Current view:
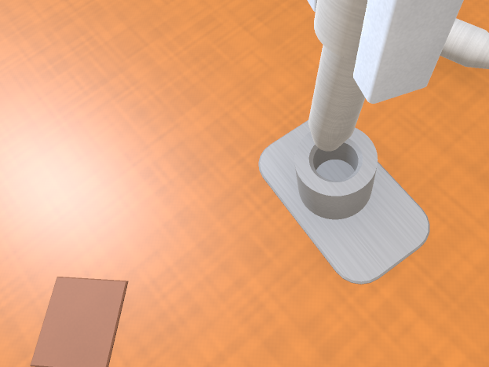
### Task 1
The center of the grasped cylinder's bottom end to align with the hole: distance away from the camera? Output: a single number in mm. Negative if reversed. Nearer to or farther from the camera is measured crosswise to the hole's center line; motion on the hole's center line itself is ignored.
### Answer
-7.8
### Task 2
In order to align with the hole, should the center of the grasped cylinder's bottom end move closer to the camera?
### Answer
yes
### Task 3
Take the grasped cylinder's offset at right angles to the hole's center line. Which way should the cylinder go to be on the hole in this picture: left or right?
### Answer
right
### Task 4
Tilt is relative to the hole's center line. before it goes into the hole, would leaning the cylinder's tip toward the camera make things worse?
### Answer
yes
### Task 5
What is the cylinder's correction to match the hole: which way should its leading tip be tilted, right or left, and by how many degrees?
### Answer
Right, 9 degrees
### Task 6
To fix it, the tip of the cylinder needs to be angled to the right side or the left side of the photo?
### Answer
It needs to be angled to the right side.
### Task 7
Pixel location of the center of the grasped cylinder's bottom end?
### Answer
(327, 139)
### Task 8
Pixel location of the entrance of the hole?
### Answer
(335, 158)
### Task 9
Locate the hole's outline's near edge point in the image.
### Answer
(335, 178)
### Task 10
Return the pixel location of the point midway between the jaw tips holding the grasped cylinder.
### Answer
(360, 35)
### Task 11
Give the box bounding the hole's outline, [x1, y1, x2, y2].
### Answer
[313, 139, 358, 178]
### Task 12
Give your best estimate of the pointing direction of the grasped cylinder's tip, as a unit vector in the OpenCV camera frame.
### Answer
[-0.07, 0.46, 0.89]
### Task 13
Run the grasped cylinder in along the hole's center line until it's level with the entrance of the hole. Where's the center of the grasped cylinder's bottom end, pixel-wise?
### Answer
(327, 141)
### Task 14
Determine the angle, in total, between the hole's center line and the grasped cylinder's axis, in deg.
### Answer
10 deg
